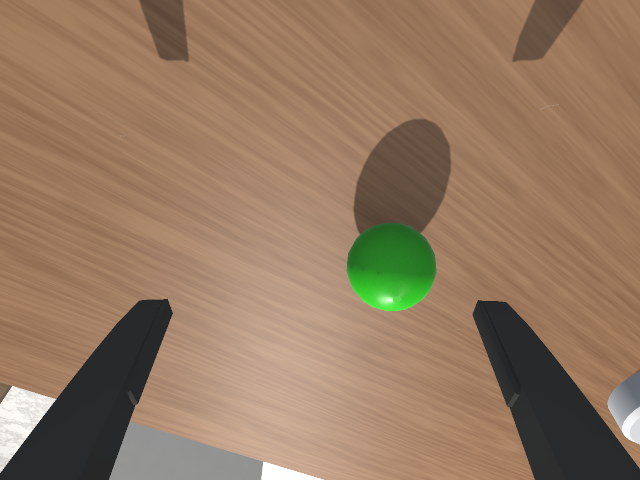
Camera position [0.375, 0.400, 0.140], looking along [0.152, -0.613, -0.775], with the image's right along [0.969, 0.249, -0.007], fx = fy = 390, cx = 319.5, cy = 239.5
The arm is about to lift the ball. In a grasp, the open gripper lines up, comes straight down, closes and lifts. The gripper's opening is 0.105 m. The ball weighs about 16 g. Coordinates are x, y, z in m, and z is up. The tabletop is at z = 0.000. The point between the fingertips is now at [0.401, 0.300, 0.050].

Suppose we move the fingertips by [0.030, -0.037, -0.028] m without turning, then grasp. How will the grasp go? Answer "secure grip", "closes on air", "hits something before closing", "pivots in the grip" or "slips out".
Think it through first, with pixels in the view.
Open fingertips: [253, 322] and [476, 323]
Their height above the table: 0.022 m
Way in: clear.
Between the pads: nothing. They close 0.011 m to the side of it.
Answer: closes on air

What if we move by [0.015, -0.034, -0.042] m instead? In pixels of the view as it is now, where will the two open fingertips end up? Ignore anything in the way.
[228, 289] and [443, 290]

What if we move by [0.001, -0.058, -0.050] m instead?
[199, 305] and [394, 306]

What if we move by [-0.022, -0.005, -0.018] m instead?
[125, 269] and [400, 270]

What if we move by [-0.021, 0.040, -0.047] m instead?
[152, 127] and [437, 128]

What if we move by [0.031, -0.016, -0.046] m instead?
[265, 264] and [487, 265]

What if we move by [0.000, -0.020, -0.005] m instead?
[173, 330] and [445, 331]

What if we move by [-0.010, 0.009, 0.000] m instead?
[141, 282] and [462, 283]
